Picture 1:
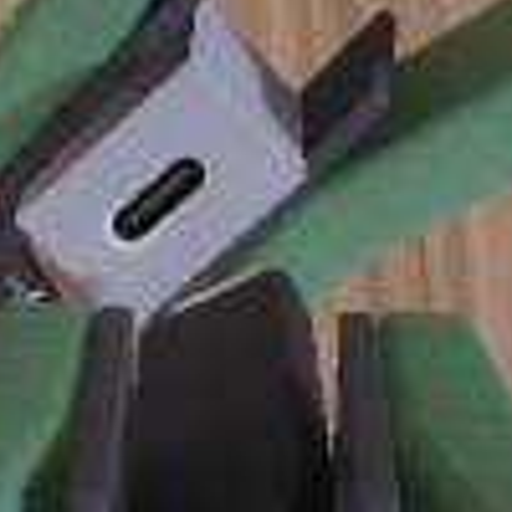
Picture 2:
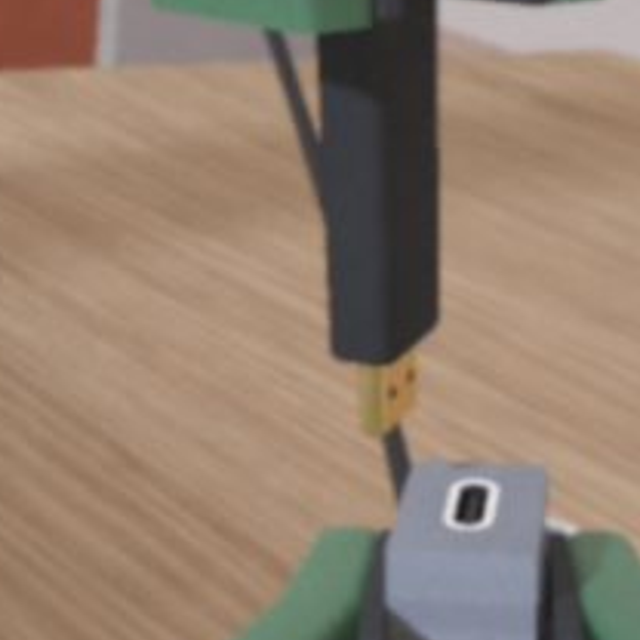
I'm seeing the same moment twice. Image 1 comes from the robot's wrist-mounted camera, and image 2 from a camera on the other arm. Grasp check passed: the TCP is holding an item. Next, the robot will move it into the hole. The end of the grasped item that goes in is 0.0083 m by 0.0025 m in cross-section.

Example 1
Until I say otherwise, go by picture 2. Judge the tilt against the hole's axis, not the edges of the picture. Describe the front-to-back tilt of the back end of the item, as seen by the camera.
Leaning toward the camera
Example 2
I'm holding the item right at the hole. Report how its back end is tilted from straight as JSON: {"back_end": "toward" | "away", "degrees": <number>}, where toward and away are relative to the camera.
{"back_end": "toward", "degrees": 2}
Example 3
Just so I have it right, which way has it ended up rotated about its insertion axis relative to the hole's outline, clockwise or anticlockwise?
Clockwise
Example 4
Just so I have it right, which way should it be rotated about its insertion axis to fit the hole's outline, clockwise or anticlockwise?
Anticlockwise
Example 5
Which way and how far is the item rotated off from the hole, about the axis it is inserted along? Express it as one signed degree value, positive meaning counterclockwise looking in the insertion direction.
-16°
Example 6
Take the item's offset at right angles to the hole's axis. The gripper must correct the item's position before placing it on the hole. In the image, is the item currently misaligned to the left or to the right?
To the left
